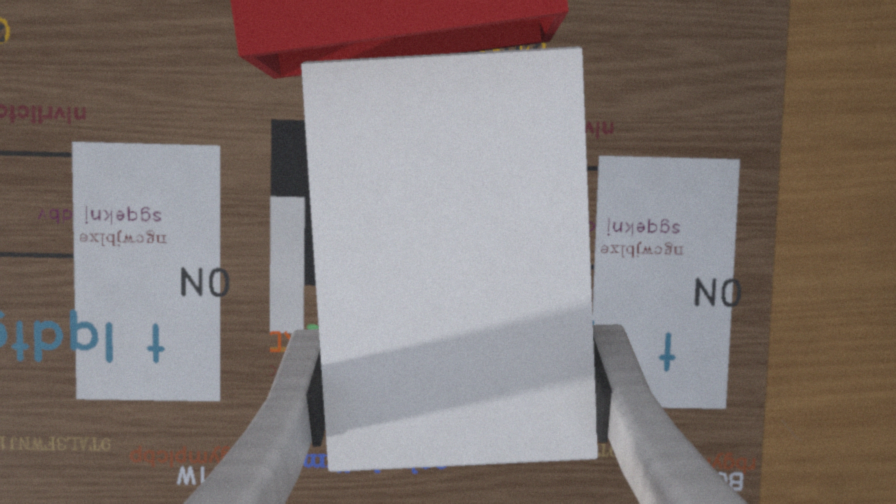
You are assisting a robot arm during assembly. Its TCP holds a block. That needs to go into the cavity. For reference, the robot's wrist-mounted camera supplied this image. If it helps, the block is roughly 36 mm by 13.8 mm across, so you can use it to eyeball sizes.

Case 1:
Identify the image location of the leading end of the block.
(442, 63)
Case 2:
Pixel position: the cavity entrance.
(407, 48)
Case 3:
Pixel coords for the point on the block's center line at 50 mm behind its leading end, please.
(460, 419)
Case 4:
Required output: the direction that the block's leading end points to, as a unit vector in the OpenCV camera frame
[-0.05, -1.00, -0.07]
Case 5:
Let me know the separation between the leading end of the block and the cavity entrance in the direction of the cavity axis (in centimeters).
0.15 cm
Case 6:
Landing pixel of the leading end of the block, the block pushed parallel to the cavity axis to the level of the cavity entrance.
(440, 52)
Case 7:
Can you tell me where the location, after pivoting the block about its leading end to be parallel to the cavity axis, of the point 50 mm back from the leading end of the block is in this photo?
(487, 417)
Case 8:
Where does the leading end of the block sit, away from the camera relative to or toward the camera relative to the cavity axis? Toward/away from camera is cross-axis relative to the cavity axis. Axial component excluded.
Away
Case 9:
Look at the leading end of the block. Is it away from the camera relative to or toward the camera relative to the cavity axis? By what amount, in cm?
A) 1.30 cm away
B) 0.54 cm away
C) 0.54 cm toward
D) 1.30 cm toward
B
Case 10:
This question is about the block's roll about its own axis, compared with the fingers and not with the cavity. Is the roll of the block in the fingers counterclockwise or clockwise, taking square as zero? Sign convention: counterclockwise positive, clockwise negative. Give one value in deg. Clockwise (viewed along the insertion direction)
0
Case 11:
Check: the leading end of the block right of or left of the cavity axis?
Right
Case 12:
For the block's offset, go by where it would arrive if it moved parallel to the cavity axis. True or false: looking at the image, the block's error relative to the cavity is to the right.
True
